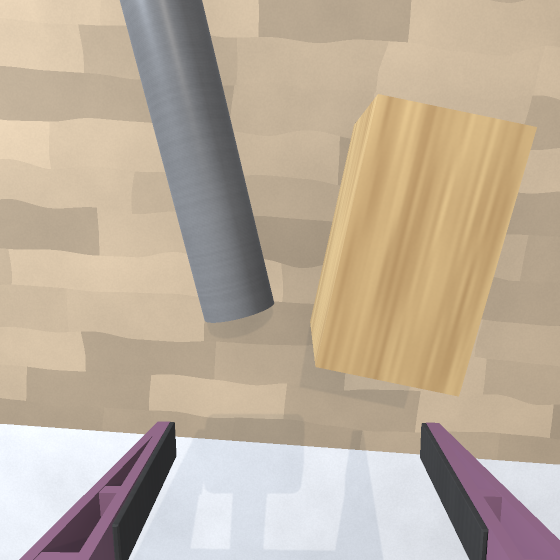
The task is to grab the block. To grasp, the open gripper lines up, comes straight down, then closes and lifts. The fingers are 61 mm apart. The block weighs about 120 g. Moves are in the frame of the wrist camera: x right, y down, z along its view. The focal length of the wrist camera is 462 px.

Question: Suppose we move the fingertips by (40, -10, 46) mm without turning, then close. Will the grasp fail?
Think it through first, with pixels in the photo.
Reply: Open fingertips: (319, 366) and (495, 366)
Their height above the table: 34 mm
Way in: clear.
The fingers overlap it by 20 mm from their tips.
They meet a corner or a slope.
That's too steep for friction to hold.
Answer: Yes

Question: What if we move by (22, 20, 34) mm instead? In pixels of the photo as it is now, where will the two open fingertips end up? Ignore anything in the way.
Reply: (267, 465) and (457, 466)

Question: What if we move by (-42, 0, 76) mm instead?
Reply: (116, 376) and (262, 376)

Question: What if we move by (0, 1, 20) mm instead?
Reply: (191, 418) and (399, 419)

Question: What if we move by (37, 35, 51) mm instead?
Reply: (310, 487) and (480, 489)
